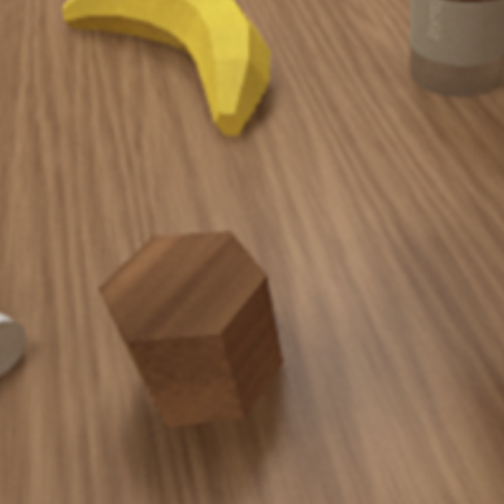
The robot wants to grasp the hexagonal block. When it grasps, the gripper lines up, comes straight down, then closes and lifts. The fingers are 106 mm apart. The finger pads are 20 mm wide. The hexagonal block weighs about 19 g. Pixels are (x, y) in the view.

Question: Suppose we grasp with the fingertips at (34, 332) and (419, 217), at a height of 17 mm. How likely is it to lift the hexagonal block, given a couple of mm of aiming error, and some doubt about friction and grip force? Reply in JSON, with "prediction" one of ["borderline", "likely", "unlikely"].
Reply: {"prediction": "borderline"}
